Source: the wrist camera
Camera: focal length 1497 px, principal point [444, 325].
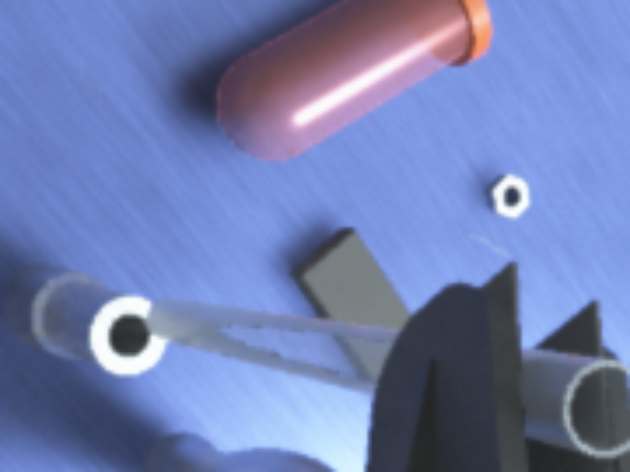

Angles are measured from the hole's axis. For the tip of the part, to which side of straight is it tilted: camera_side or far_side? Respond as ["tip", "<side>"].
["tip", "far_side"]

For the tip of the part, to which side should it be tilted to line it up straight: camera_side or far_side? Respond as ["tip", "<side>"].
["tip", "camera_side"]

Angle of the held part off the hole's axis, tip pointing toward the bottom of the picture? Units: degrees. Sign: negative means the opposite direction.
+1.2

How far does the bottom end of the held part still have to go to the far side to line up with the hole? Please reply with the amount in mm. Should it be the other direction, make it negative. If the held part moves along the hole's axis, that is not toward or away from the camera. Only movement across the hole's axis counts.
-0.5

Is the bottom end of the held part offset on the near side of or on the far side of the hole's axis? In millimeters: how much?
Far side, 0.5 mm
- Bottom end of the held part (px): [167, 319]
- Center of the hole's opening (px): [129, 335]
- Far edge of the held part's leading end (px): [187, 326]
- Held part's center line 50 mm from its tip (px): [237, 333]
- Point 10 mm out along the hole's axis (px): [147, 342]
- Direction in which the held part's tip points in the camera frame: [-0.39, -0.05, 0.92]
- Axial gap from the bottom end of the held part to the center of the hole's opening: 13.7 mm
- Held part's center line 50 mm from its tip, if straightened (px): [282, 356]
